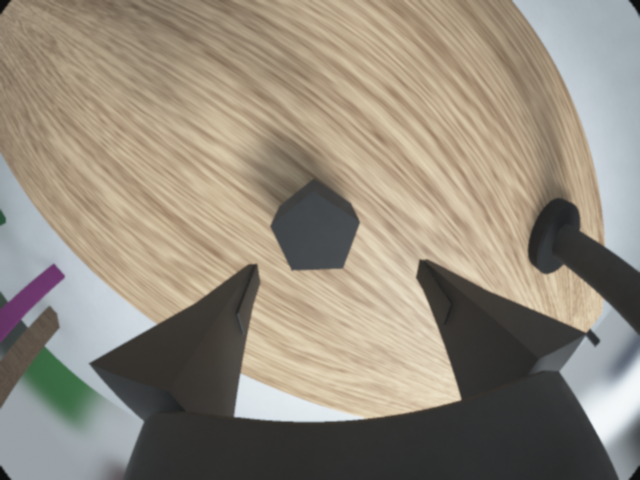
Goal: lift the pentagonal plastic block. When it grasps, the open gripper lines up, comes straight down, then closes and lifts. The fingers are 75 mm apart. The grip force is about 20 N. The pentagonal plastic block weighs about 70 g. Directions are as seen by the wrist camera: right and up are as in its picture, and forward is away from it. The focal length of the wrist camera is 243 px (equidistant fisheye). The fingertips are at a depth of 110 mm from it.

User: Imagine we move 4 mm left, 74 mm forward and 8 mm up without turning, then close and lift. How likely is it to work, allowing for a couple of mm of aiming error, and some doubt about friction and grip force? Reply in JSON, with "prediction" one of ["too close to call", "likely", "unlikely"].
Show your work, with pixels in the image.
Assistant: Open fingertips: (278, 249) and (376, 246)
Their height above the table: 11 mm
Way in: clear.
The fingers overlap it by 30 mm from their tips.
Width at the pads: 37 mm
Once gripped, the pads press on it about 20° from head-on.
Weight: about 70 g
Center of mass: (315, 225), 22 mm horizontally from the middle of where it's gripped
The pads can hold that.
Answer: {"prediction": "likely"}

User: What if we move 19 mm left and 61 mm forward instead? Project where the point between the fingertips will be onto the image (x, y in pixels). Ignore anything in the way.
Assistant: (306, 260)

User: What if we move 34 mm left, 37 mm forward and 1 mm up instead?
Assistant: (279, 261)
